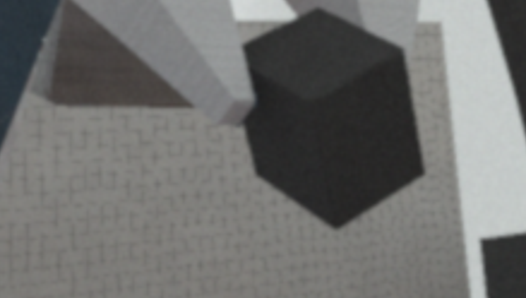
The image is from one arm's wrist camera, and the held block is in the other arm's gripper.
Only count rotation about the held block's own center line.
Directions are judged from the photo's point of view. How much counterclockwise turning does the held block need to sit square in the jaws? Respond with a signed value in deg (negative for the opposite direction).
-28

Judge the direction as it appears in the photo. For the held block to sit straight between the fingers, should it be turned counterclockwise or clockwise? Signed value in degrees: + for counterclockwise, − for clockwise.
-28

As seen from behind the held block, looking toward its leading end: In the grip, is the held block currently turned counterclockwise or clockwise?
clockwise
